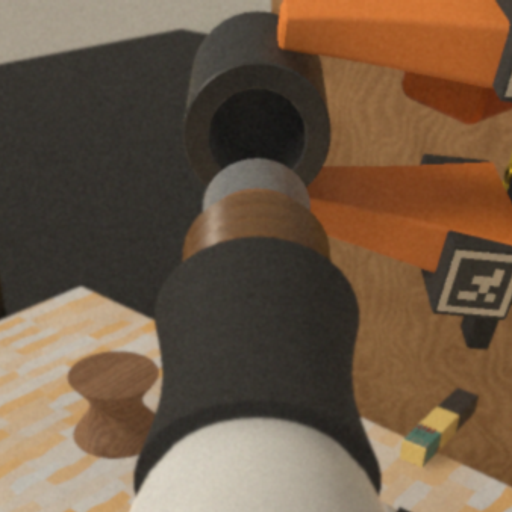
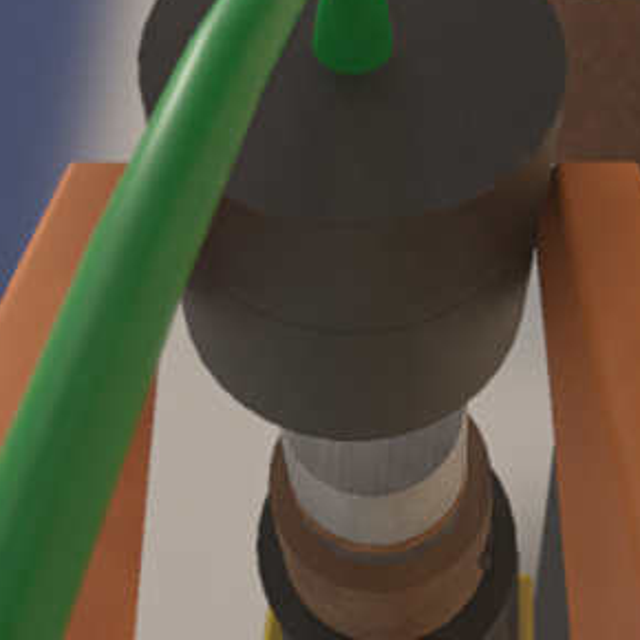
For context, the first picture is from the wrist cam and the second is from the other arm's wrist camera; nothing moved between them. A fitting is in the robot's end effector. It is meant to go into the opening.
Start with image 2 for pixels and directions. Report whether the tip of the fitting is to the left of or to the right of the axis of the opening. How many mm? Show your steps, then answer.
Tip at (372, 405), opening at (353, 276)
Gap along the axis ≈ 23.4 mm
Pushed straight in, it lands at (375, 279)
Its miss has a component of 22.4 px to the right
Scale that way ≈ 11.75 px/mm
Offset = 22.4 / 11.75 = 1.9 mm
=> 1.9 mm right

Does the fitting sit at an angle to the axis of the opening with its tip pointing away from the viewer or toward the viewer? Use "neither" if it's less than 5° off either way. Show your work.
Tip at (372, 405)
50 mm back along its center line: (391, 587)
If it were straight, that would be at (368, 583)
The difference has a component of 3.8 px toward the viewer
At about 8.32 px/mm, that's 3.8 / 8.32 = 0.5 mm
Its back end leans asin(0.5 / 50) = 1° that way, so its tip points away from the viewer
=> neither

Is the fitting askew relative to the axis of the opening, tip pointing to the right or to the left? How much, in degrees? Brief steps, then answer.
Tip at (372, 405)
50 mm back along its center line: (391, 587)
If it were straight, that would be at (368, 583)
The difference has a component of 23.0 px to the right
At about 7.81 px/mm, that's 23.0 / 7.81 = 2.9 mm
Its back end leans asin(2.9 / 50) = 3° that way, so its tip points to the left
=> 3° left

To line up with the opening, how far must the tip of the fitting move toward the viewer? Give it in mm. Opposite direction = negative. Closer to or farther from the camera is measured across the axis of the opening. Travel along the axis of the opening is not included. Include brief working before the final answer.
Image 2: tip at (372, 405), opening at (353, 276)
Image 1: tip at (256, 205), opening at (257, 139)
Let g be the gap along the axis, d the offset away from image 2's camera, and s the offset to the right in image 2
s ≈ 1.9 mm
In image 2 it looks 12.3 mm out along the axis: 0.52 g - 0.86 d + 0.01 s = 12.3
In image 1 it looks 0.0 mm across the axis (right is positive): -1.0 d - 0.09 s = 0.0
Solving: g = 23.3 mm, d = -0.2 mm
=> -0.2
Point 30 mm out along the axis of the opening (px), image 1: (256, 214)
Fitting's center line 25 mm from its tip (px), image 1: (256, 291)
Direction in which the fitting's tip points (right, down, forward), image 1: [0.01, -0.74, 0.67]
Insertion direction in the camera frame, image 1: [0.01, -0.70, 0.71]
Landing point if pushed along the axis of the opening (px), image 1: (257, 148)

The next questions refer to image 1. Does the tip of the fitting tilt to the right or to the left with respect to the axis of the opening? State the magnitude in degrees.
0°
